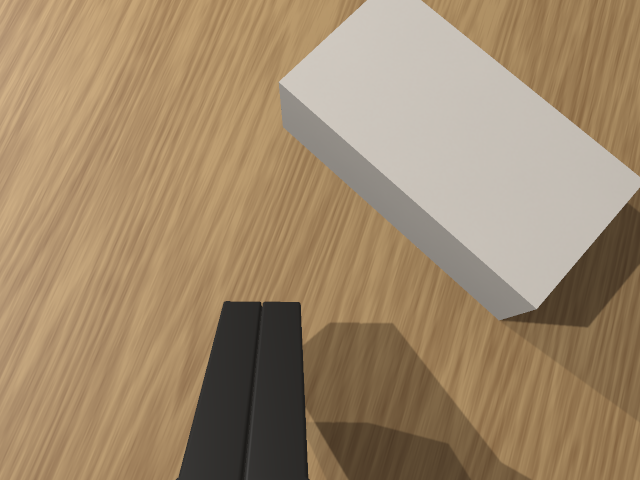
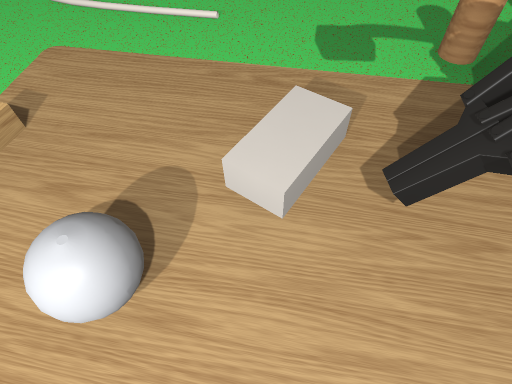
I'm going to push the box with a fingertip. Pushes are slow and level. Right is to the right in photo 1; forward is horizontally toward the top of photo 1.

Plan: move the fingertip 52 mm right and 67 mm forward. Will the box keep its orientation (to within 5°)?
No
